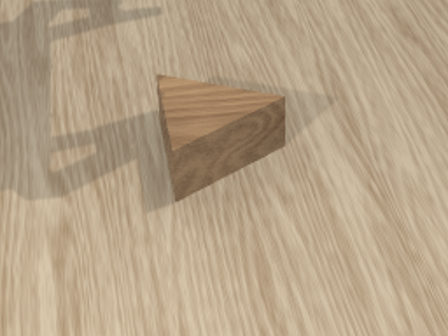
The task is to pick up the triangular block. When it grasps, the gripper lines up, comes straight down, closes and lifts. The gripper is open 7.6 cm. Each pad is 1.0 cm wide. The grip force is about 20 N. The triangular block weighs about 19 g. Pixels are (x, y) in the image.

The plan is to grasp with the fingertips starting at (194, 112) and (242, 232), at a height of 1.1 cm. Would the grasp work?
No
